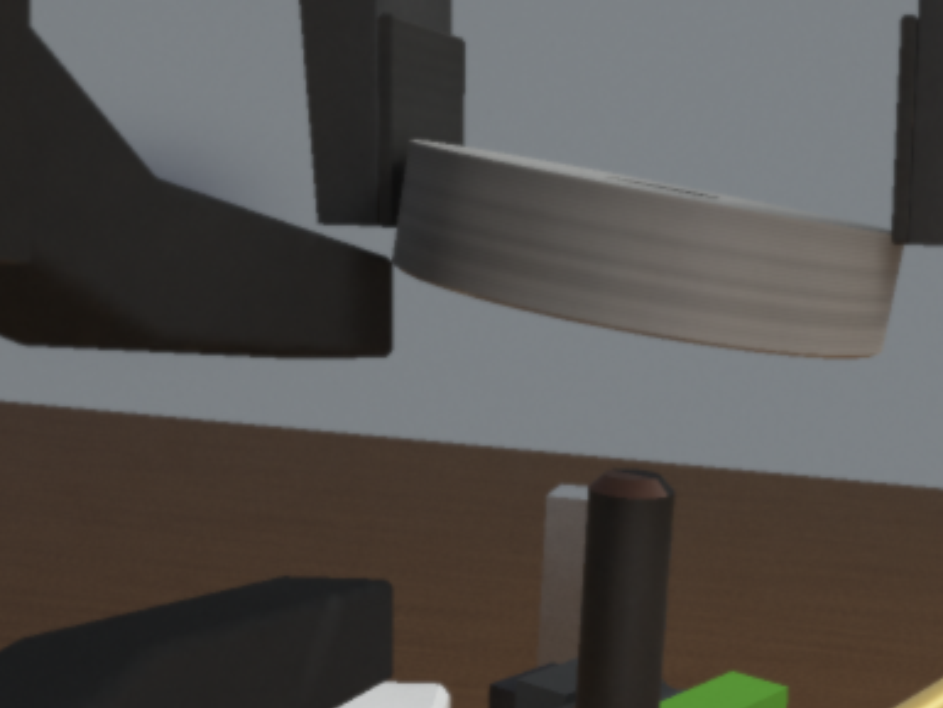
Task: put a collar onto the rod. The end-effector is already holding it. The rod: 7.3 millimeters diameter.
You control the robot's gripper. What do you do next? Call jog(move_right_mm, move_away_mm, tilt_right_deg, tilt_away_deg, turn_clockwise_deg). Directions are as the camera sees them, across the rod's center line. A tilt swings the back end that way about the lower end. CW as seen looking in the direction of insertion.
jog(0.2, 1.6, -6, 2, 0)
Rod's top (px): (632, 474)
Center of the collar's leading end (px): (641, 303)
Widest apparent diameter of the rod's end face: 57 px
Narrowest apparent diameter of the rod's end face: 11 px
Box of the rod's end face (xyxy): [604, 469, 661, 480]
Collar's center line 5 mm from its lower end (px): (652, 243)
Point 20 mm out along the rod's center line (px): (648, 236)
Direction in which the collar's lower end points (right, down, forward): [-0.19, 0.97, 0.15]
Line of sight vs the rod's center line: 79°
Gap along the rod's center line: 14.5 mm
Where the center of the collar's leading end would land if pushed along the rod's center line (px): (630, 477)
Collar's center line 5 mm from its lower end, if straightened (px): (645, 242)
